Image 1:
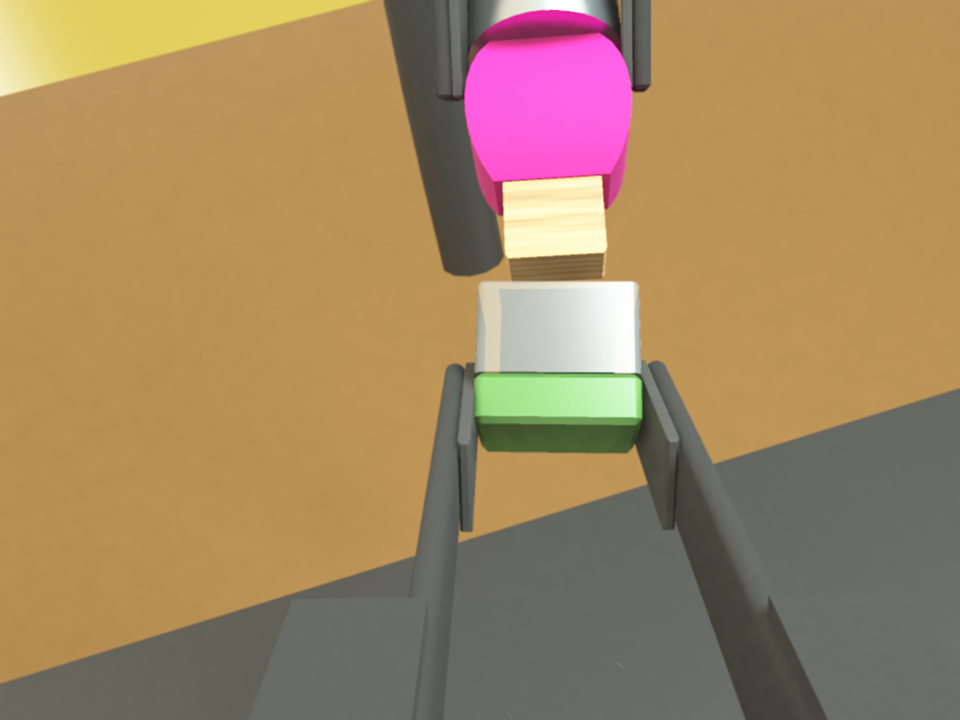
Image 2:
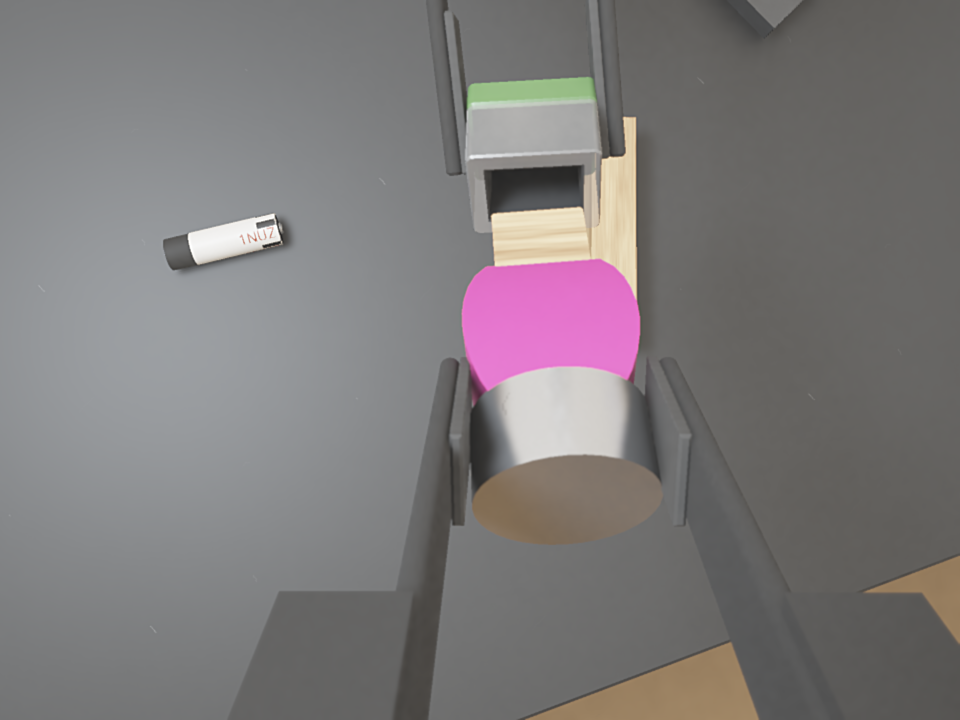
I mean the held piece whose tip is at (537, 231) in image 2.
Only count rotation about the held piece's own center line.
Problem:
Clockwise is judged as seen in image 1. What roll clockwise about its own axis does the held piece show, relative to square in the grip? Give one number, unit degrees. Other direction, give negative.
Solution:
2.3
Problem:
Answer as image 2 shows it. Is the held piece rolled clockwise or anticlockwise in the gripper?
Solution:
Anticlockwise
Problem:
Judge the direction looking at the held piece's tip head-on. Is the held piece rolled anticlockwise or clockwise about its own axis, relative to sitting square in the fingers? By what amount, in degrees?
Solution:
Clockwise, 2.3°
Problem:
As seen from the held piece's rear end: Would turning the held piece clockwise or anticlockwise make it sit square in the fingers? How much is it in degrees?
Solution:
Clockwise, 2.3°
